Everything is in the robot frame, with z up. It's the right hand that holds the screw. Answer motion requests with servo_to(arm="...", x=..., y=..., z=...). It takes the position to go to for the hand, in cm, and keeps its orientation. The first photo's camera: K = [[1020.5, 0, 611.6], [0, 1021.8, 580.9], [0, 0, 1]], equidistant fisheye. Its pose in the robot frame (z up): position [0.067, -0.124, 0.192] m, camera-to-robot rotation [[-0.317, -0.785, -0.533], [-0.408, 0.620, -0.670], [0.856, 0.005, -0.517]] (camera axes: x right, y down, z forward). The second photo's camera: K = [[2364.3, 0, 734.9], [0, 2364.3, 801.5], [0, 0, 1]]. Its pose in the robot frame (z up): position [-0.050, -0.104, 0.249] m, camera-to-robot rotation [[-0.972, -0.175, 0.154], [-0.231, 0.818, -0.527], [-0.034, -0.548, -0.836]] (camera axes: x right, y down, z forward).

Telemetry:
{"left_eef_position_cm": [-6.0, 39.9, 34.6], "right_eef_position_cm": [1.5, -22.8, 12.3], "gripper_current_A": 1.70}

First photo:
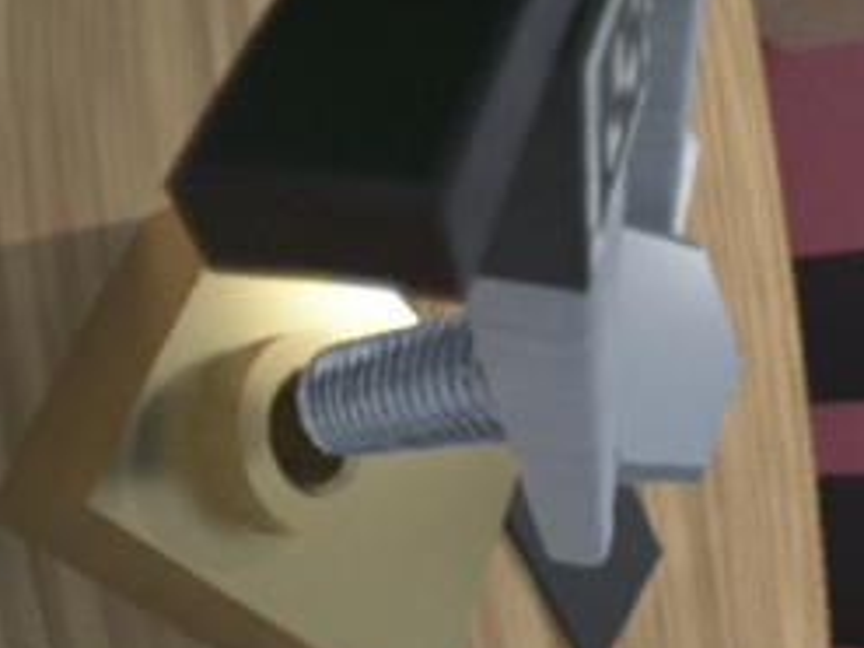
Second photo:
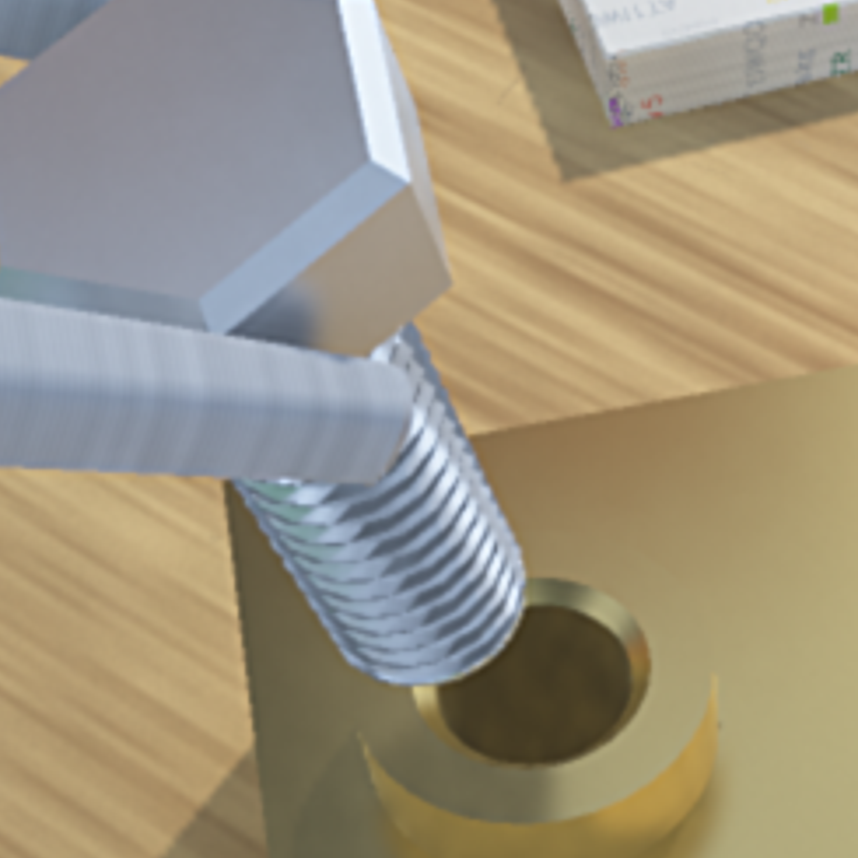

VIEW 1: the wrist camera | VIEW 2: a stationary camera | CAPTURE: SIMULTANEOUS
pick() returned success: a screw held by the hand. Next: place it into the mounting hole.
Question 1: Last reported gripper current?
1.70 A
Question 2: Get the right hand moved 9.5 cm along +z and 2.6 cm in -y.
servo_to(arm="right", x=1.5, y=-25.4, z=21.8)
